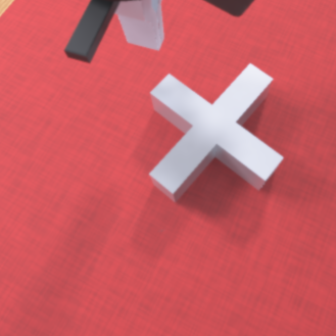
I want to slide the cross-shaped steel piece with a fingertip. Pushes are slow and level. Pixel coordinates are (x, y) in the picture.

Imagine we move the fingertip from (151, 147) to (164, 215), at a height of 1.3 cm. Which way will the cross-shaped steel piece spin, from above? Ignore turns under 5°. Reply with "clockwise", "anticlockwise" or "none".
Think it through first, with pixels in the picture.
In the picture, it goes mostly down.
The center of mass is at (213, 131).
The push's line passes left of the center of mass.
Pushing down, left of the center of mass, turns it counterclockwise.
Answer: anticlockwise
